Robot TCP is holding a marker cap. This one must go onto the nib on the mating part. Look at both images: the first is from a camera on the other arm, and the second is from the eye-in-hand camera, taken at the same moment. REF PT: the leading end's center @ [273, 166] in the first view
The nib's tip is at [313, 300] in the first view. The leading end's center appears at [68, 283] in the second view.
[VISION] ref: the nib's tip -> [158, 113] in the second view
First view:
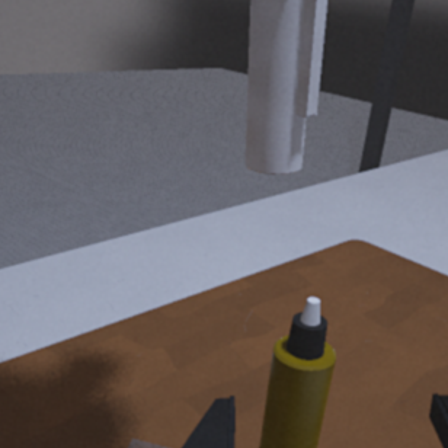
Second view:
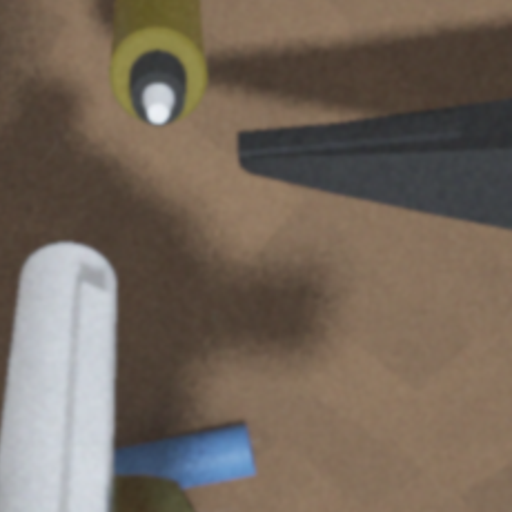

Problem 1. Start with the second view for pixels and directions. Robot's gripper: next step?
Swing the marker cap's back end 3.2° nearer to the camera, pivoting on its leading end. Move the marker cap 10 mm to the right and 14 mm nearer to the camera. Then push it straight on.
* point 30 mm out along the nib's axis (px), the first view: [338, 160]
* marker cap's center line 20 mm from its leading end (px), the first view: [279, 63]
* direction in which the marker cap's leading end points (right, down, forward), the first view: [-0.04, 0.86, 0.50]
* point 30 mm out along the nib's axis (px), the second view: [158, 214]
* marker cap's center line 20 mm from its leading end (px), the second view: [61, 380]
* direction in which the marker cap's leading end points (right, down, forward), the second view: [-0.07, -0.70, 0.72]
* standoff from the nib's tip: 24 mm
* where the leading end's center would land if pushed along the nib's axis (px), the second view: [78, 197]
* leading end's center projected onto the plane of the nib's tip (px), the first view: [261, 269]
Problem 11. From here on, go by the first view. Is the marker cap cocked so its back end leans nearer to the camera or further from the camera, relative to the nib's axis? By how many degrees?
0.8° nearer
